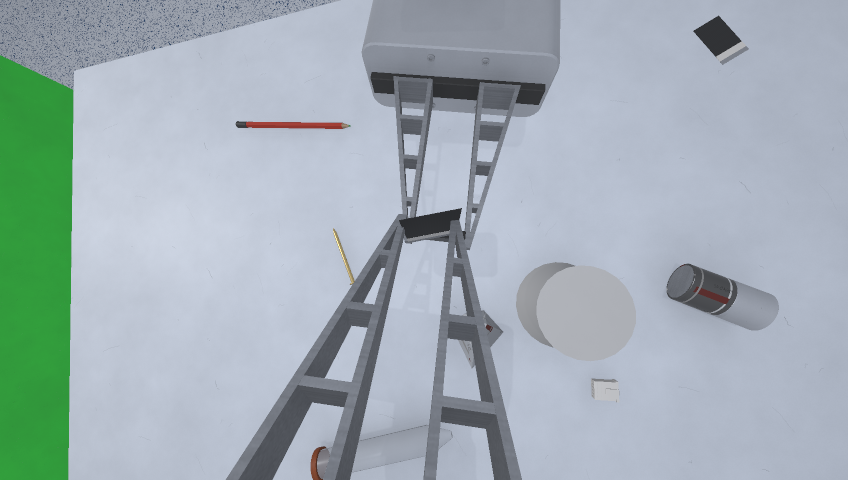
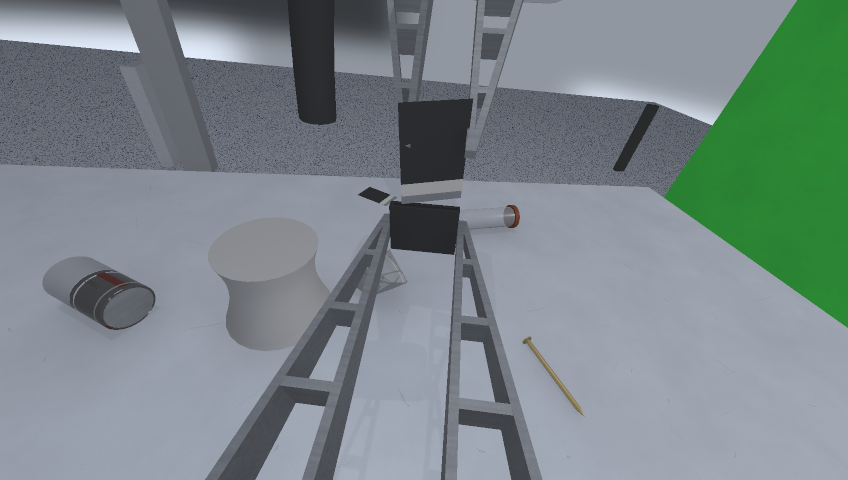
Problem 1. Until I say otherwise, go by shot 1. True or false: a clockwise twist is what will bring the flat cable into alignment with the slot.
True
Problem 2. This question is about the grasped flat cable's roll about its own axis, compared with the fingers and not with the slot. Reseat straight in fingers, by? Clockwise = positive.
+17.6°
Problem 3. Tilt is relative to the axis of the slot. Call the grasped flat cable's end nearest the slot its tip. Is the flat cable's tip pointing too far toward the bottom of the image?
Yes
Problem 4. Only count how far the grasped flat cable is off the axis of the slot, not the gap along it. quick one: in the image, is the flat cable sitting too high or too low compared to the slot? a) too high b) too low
b
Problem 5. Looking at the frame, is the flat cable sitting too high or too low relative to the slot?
Too low
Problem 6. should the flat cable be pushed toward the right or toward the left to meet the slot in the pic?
toward the right
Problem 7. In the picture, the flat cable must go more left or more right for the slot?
More right
